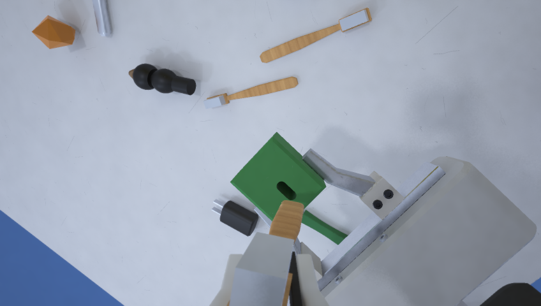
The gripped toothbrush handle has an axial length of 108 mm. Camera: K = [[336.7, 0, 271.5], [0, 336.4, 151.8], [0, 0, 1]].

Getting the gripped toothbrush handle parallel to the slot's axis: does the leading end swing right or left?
Left
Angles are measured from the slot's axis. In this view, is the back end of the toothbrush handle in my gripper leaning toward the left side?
Yes
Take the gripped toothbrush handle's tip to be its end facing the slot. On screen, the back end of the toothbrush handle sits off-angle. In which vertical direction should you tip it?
Down
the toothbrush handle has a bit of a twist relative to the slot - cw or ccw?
ccw
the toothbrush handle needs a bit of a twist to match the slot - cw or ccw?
cw
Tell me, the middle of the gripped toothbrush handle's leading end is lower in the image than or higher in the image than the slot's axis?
Lower
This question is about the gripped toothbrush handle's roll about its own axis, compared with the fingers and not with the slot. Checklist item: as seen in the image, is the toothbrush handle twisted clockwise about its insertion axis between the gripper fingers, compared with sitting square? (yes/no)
Yes
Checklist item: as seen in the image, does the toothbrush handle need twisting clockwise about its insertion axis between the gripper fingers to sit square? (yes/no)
No
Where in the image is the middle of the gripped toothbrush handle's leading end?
(293, 203)
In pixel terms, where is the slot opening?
(286, 190)
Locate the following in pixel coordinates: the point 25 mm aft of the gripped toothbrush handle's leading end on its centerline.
(288, 216)
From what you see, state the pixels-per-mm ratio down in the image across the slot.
1.9
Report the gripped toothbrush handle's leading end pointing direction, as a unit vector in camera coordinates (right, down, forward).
[0.13, -0.06, 0.99]
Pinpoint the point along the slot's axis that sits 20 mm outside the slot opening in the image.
(285, 201)
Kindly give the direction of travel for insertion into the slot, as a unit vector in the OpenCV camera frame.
[0.07, -0.13, 0.99]
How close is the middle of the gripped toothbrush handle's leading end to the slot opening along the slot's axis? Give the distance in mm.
Hard to tell from nearly end-on: roughly 2 to 20 mm. A look from the side would settle it.
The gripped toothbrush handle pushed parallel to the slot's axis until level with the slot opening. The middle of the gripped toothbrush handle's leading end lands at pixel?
(293, 197)
